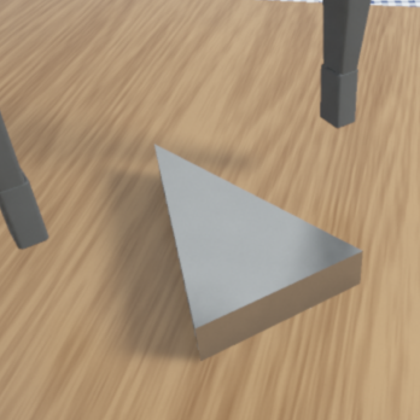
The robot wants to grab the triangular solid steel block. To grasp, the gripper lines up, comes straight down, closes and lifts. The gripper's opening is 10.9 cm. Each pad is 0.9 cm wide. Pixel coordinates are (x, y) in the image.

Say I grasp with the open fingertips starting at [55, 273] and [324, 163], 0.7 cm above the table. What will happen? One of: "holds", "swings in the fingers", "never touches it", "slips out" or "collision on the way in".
holds
